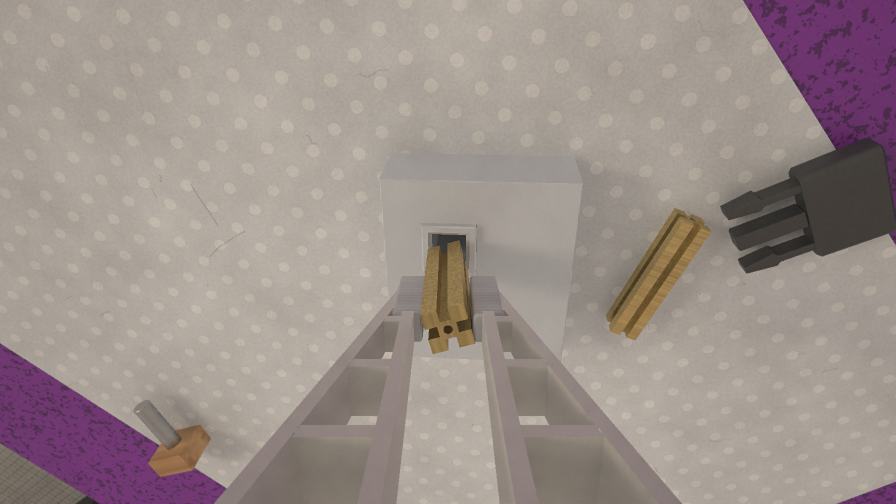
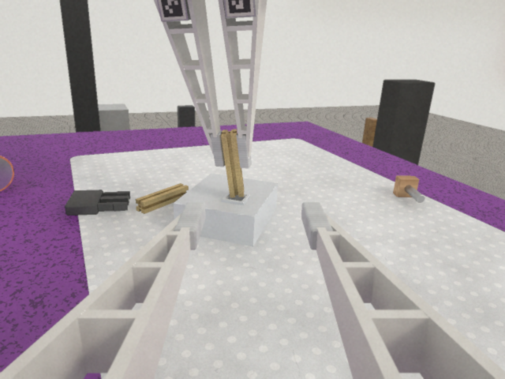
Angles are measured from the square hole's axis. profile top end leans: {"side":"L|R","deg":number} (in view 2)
{"side":"L","deg":8}
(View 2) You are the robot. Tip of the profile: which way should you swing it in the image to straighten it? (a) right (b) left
b
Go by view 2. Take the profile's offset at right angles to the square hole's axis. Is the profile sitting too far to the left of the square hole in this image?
No
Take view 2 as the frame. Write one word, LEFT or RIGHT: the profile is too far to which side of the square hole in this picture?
RIGHT
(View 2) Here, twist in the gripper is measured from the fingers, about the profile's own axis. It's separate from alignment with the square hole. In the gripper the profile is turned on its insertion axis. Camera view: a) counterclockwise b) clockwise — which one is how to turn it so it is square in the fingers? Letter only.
b
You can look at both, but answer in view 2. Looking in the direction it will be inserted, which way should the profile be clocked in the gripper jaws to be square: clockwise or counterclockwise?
Clockwise
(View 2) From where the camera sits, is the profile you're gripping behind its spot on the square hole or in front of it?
Behind
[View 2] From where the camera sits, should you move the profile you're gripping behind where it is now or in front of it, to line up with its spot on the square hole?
In front
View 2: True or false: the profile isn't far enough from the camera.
False
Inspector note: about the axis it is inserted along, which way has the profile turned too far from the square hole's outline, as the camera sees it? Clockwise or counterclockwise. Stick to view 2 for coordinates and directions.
counterclockwise
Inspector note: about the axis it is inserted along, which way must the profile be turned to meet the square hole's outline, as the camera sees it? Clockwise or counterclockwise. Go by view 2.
clockwise
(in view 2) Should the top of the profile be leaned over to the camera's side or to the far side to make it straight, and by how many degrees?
To the far side, 10 degrees.
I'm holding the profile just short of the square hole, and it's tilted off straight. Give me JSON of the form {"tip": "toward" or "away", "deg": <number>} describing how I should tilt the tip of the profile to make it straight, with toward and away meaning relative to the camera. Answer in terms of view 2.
{"tip": "toward", "deg": 10}
